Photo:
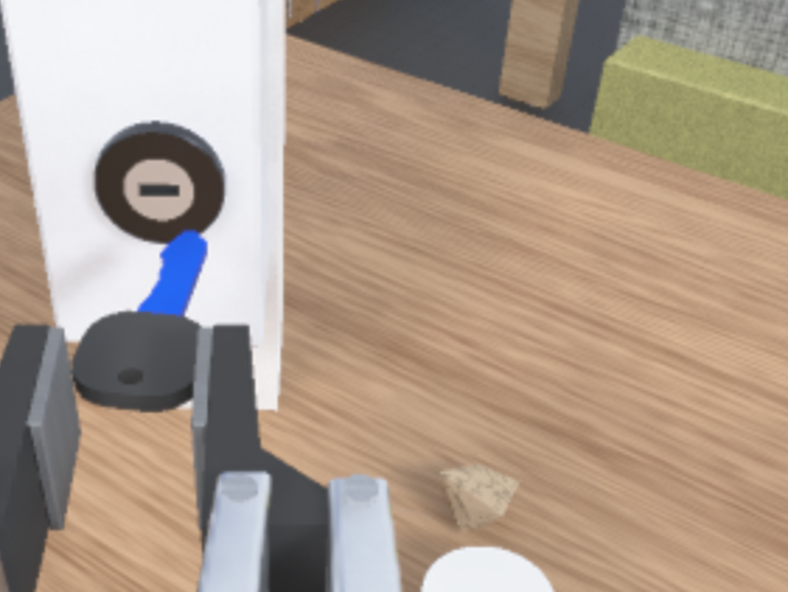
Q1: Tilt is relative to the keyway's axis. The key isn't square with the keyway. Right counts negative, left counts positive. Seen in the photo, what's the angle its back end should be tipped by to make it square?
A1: -7°

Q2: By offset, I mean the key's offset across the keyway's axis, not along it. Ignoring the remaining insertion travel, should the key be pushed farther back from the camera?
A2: Yes.

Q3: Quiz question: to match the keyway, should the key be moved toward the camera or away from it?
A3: Away from it

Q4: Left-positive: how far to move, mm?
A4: 8 mm

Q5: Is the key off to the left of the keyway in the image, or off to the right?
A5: It's off to the right.

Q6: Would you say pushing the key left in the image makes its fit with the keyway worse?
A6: No
